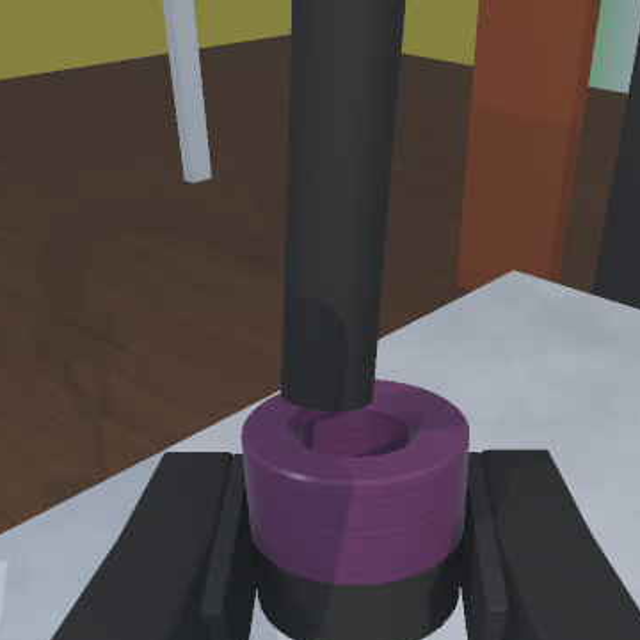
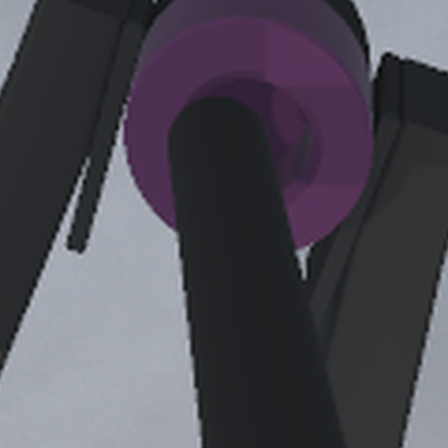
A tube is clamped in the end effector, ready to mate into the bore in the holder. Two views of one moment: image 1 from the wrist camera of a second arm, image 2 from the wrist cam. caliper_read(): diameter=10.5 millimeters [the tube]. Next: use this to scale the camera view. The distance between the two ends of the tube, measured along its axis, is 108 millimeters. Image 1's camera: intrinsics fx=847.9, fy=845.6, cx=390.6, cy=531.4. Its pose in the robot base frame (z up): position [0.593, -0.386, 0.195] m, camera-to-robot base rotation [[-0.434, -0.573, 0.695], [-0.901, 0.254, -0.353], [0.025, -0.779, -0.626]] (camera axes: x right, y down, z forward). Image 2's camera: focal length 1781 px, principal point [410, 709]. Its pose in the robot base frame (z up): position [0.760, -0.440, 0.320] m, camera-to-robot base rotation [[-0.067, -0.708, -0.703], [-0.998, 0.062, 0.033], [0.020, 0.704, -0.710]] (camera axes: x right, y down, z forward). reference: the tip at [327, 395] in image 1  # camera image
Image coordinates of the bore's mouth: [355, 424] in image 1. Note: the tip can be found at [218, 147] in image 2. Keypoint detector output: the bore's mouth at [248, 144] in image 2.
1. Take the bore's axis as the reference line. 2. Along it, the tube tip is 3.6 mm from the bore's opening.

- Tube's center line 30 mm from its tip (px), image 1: [343, 102]
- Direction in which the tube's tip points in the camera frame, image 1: [-0.09, 0.88, 0.47]
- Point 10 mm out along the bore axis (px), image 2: [244, 183]
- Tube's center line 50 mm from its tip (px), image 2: [255, 349]
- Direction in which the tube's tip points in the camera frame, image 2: [-0.15, -0.58, 0.80]
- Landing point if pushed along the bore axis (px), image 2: [219, 133]
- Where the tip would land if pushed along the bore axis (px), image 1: [328, 423]
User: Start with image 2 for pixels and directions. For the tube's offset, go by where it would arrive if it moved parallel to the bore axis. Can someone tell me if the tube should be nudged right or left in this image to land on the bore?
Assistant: It should be nudged right.
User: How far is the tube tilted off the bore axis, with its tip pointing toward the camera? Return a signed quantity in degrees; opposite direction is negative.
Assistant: -5.0
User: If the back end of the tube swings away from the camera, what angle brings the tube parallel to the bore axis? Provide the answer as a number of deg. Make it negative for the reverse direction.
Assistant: 5.0
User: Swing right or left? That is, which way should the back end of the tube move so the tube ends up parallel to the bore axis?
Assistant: Left
